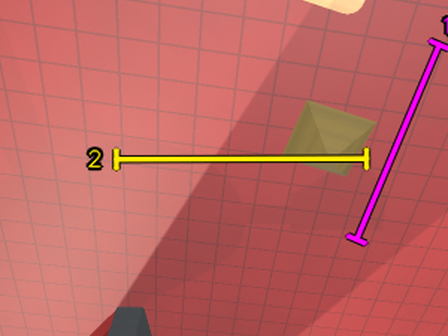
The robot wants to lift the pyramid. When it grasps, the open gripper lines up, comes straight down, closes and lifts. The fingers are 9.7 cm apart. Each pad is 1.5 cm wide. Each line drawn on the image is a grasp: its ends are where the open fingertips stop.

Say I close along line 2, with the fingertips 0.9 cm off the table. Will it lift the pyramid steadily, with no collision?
No.
